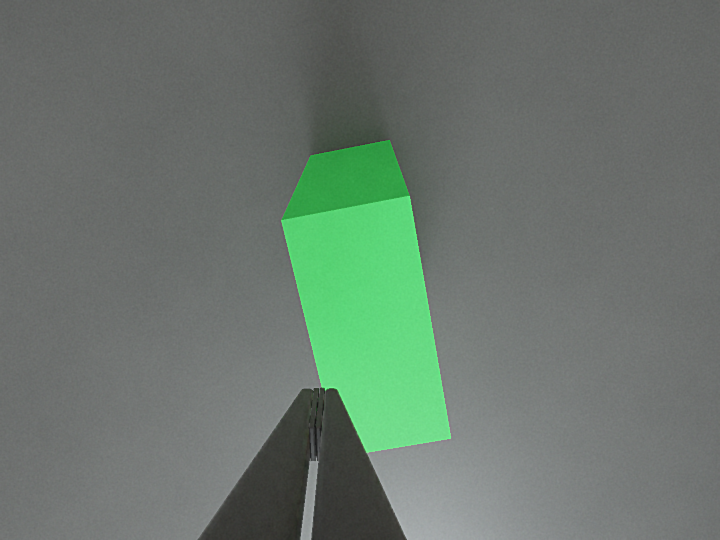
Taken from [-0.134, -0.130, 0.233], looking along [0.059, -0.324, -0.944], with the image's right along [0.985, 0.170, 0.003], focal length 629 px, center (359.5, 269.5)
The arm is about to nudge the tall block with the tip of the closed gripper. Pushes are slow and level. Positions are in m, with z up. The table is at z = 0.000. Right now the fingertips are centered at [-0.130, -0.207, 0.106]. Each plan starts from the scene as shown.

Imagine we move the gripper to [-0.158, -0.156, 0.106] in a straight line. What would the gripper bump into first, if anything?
Nothing

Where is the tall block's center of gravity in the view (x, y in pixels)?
[368, 272]

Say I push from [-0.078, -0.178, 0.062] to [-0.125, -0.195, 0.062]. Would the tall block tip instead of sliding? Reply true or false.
true

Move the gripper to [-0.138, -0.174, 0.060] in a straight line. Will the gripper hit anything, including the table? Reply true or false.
true
